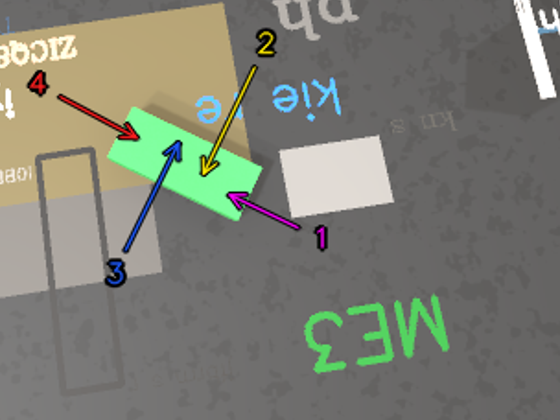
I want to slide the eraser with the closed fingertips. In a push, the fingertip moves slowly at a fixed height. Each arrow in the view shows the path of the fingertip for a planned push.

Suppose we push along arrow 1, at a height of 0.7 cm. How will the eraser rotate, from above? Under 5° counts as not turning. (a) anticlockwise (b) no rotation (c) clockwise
b
